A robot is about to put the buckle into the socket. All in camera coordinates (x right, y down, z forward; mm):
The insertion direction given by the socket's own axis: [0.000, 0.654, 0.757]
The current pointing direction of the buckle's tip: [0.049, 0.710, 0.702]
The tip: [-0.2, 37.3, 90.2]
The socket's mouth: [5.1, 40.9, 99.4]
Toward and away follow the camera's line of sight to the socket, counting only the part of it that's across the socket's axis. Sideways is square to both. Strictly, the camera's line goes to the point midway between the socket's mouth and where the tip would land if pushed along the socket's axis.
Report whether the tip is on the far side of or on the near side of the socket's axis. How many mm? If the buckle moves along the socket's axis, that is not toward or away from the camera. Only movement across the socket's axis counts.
3.6 mm to the near side

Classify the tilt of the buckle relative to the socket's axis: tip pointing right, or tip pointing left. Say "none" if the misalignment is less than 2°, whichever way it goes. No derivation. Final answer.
Right

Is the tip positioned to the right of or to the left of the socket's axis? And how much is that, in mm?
5.0 mm left

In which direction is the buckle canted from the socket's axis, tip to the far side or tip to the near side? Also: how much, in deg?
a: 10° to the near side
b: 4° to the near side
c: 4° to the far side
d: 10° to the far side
b
